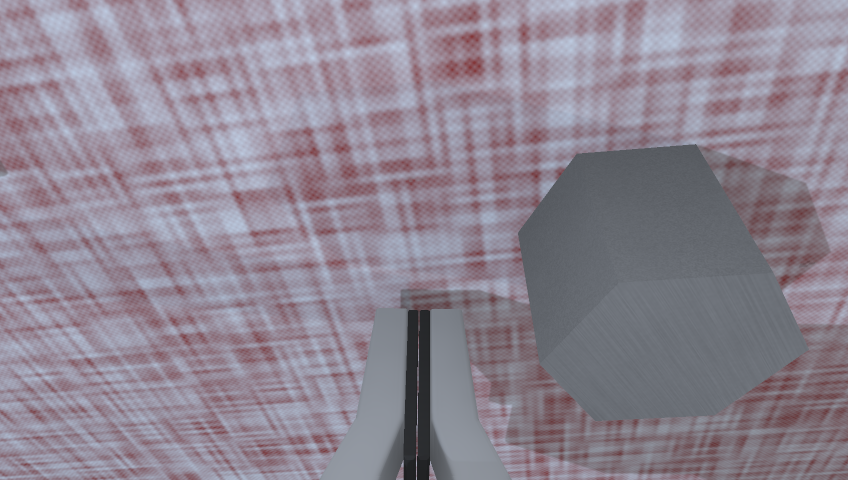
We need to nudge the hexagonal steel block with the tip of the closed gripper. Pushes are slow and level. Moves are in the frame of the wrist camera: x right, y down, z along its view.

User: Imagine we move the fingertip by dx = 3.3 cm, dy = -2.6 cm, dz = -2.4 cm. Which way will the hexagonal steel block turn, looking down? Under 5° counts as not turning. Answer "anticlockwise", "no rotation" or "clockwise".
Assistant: clockwise

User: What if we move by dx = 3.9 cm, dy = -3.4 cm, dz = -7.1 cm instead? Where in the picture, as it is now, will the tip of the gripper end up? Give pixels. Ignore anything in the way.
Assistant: (797, 104)
